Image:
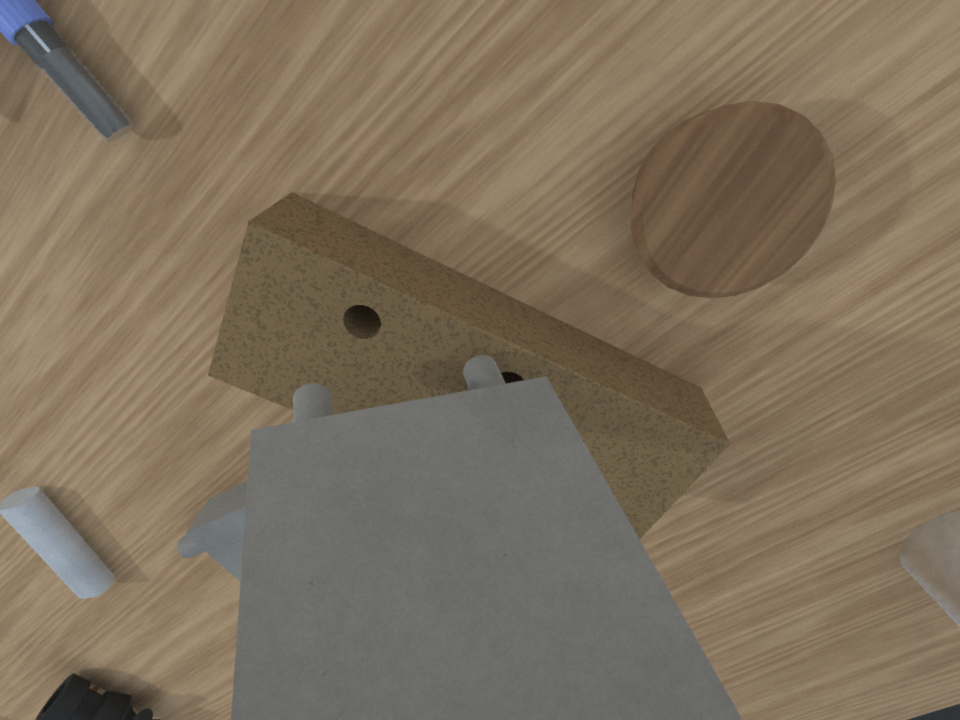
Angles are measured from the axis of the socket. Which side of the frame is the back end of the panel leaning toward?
Right

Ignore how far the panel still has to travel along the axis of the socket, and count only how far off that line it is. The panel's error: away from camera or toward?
Away from the camera.

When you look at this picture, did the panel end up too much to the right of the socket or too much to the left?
left

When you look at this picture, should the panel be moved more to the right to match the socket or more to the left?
right

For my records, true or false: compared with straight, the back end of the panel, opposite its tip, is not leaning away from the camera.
False

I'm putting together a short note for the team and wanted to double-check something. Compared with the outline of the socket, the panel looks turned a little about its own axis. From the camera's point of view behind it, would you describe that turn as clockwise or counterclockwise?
Counterclockwise
